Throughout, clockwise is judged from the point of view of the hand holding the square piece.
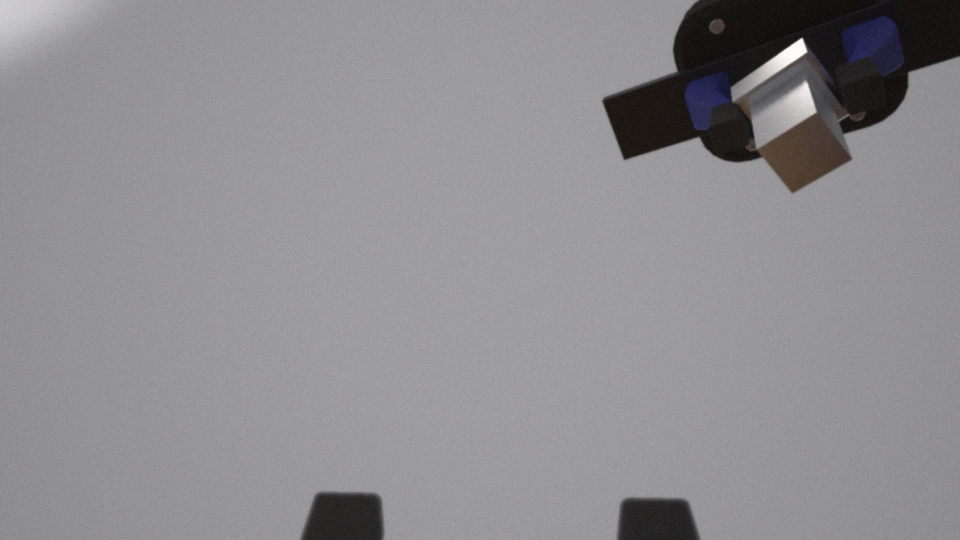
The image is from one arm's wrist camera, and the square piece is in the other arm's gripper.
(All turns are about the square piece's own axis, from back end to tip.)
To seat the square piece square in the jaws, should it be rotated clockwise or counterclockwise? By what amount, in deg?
18° counterclockwise
